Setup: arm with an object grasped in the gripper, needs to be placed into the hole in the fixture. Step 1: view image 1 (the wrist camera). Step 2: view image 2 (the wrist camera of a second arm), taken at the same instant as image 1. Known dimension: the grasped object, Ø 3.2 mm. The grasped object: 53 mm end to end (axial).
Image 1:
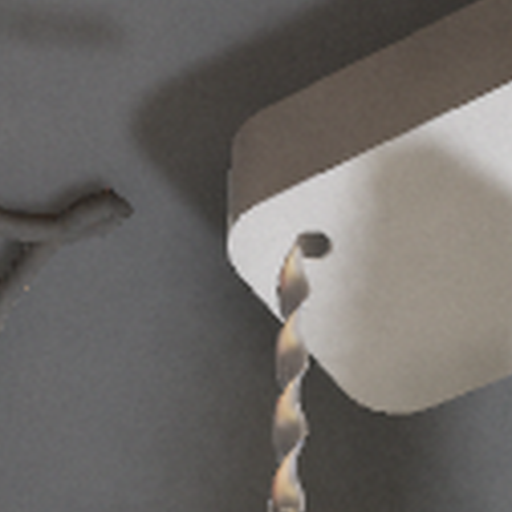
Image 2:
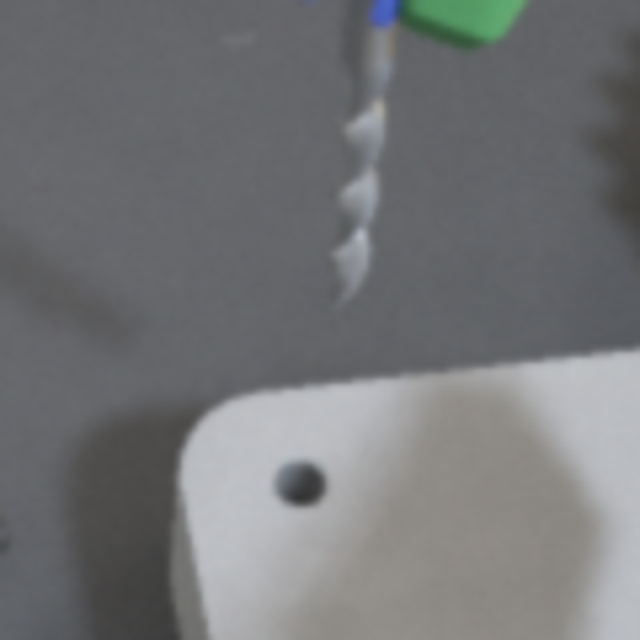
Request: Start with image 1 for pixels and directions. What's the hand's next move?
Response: Tilt the object's back end 7° nearer to the camera, pivoting on its leading end. Shift the object 2 mm to the right and 9 mm further from the camera. Then guide it straight in.
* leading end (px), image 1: [295, 256]
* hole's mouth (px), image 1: [312, 246]
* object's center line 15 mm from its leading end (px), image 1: [290, 384]
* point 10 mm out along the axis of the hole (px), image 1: [311, 316]
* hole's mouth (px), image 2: [300, 482]
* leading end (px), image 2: [342, 287]
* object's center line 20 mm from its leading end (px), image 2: [358, 135]
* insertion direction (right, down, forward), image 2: [-0.02, 0.52, 0.85]
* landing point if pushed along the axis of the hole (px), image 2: [325, 374]
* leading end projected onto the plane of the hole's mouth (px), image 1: [296, 177]

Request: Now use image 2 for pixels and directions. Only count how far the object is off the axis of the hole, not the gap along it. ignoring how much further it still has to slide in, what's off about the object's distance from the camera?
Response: it's too far

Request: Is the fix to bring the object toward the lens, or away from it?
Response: Toward the lens, 9 mm.
